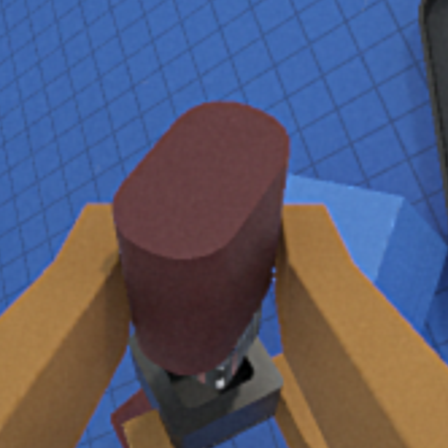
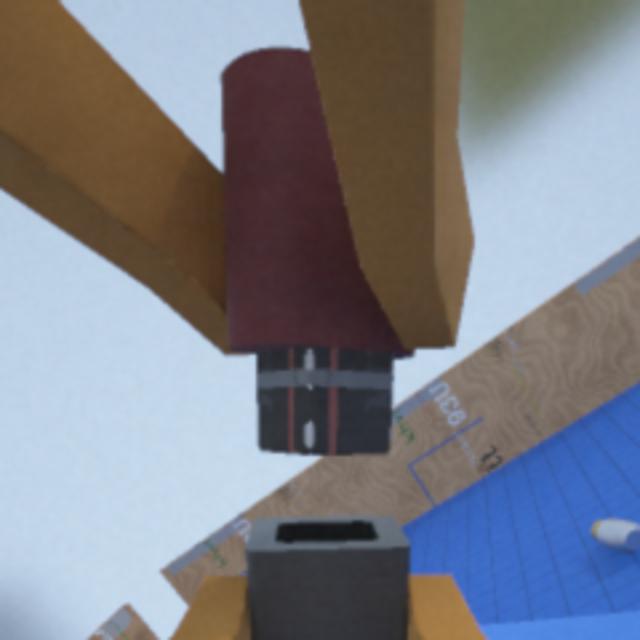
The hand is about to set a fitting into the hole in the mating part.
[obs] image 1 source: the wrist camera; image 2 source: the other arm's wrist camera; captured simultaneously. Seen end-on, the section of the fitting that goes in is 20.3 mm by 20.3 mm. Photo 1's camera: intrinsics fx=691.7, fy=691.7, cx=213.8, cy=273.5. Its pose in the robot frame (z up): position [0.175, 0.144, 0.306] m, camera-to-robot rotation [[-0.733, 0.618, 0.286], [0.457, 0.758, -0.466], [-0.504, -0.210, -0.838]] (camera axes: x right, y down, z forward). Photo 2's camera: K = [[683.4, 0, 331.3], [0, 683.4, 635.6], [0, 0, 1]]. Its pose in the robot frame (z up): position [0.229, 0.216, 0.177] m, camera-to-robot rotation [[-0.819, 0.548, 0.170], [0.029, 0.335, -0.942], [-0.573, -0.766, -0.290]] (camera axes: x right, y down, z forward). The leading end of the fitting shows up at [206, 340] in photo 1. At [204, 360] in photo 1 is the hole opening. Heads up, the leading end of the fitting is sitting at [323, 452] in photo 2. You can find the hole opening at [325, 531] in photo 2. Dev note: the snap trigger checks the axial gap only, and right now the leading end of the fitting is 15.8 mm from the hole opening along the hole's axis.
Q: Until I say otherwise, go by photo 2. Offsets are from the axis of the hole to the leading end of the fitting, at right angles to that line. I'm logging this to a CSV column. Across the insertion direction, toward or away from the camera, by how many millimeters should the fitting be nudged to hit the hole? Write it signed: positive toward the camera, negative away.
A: -2

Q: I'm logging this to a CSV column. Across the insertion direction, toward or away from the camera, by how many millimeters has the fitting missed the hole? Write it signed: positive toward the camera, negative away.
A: 2

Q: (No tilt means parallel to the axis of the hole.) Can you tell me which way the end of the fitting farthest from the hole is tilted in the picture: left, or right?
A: Right

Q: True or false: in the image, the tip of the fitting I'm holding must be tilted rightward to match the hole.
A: True

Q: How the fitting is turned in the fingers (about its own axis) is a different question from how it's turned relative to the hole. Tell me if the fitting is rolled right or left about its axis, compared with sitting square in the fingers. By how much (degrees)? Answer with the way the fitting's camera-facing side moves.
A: Left, 29.6°

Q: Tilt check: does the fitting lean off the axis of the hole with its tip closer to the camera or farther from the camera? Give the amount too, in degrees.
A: Closer, 3.3°

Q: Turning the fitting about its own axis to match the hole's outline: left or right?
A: Left

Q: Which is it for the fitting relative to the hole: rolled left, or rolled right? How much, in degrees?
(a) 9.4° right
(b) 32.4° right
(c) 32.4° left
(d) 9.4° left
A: b
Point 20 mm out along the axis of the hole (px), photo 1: [203, 326]
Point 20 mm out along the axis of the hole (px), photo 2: [323, 429]
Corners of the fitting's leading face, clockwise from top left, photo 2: [255, 451], [335, 450], [392, 454], [308, 456]
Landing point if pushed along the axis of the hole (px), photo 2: [324, 533]
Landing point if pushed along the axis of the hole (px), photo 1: [206, 366]

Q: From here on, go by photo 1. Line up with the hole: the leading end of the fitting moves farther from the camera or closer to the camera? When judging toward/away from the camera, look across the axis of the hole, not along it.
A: Farther

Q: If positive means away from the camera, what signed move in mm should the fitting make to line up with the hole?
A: +2 mm

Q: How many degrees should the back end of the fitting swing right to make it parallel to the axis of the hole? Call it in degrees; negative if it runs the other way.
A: -0.4

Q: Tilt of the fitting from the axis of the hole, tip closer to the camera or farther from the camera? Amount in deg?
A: Closer, 3.8°

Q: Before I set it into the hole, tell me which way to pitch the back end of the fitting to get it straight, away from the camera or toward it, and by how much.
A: Toward the camera by 3.8°
